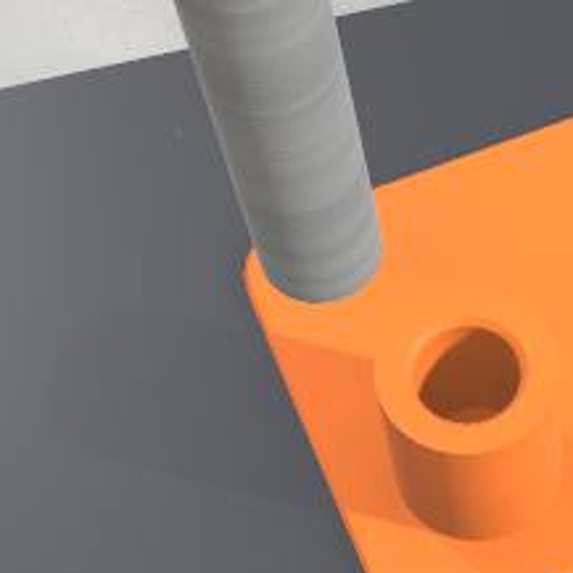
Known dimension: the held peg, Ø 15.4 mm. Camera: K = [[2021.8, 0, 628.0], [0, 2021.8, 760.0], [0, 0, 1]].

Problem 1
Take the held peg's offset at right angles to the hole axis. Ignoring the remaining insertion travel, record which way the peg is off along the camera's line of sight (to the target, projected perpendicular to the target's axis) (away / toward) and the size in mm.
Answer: Toward, 6 mm
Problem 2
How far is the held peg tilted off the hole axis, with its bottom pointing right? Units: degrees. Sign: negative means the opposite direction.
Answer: +1
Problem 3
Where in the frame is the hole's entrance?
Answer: (466, 370)
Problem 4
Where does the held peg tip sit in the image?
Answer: (322, 257)
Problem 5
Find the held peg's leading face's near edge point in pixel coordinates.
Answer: (329, 296)
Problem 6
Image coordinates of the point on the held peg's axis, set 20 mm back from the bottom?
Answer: (296, 161)
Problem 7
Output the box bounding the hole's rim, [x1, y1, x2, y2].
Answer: [411, 322, 521, 419]
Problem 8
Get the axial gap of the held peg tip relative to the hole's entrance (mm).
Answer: 44 mm
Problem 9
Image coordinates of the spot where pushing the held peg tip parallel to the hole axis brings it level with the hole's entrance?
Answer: (363, 425)
